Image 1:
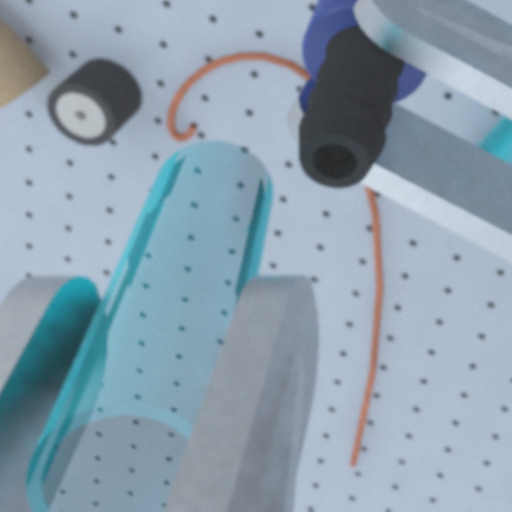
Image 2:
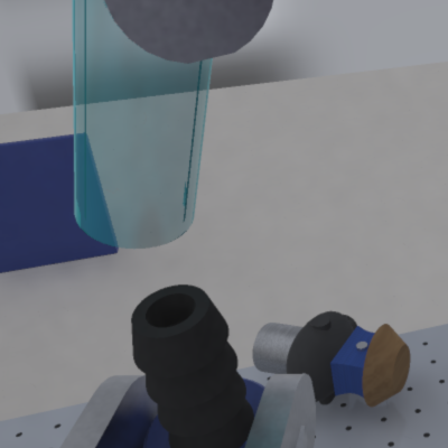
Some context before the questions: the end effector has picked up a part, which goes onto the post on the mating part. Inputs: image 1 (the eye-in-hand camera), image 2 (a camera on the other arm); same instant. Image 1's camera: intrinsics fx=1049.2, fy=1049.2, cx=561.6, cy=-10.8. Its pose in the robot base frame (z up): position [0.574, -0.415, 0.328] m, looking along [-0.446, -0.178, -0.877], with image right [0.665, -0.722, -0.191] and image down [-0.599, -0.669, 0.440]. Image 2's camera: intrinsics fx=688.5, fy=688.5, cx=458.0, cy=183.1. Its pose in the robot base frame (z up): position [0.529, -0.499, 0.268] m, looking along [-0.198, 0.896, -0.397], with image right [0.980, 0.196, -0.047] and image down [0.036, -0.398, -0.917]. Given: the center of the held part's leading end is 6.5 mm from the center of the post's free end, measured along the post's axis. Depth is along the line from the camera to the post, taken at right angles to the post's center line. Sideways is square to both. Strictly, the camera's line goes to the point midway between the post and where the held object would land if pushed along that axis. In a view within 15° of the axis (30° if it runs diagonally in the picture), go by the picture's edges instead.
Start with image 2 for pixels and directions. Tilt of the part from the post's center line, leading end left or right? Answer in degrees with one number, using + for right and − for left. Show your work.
Leading end at (136, 212)
20 mm back along its center line: (143, 90)
If it were straight, that would be at (90, 82)
The difference has a component of 46.8 px right
At about 8.91 px/mm, that's 46.8 / 8.91 = 5.3 mm
Its tail end leans asin(5.3 / 20) = 15° that way, so its leading end points left
So: -15

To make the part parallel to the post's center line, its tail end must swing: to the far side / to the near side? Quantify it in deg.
11° to the far side

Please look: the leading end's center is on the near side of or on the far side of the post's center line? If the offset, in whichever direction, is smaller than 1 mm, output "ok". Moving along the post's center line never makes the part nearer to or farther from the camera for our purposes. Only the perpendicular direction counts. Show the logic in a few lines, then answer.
Image 2: leading end at (136, 212), post at (170, 310)
Image 1: leading end at (214, 193), post at (334, 161)
Let g be the gap along the axis, d the offset away from image 2's camera, and s the offset to the right in image 2
s ≈ 0.1 mm
In image 2 it looks 14.3 mm out along the axis: 0.76 g + 0.65 d = 14.3
In image 1 it looks -13.7 mm across the axis (right is positive): -0.95 d - 0.31 s = -13.7
Solving: g = 6.5 mm, d = 14.4 mm
So: far side

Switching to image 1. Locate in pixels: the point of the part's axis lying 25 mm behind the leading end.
(181, 297)

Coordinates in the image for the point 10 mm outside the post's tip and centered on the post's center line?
(319, 213)

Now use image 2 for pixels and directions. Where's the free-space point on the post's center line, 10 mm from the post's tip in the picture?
(149, 250)

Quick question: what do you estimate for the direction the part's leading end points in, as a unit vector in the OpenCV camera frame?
[-0.30, 0.77, 0.56]

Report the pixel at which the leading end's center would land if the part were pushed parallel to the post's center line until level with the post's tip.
(149, 248)

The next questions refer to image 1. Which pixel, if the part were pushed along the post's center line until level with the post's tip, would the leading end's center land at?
(228, 160)

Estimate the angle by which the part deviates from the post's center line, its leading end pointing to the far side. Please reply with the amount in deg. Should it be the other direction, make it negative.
18

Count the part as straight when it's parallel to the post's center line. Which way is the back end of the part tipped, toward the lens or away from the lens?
Toward the lens

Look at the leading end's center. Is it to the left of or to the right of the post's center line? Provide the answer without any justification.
left

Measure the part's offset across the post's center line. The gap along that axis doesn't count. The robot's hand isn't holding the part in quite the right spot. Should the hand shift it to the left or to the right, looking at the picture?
It should shift it to the right.
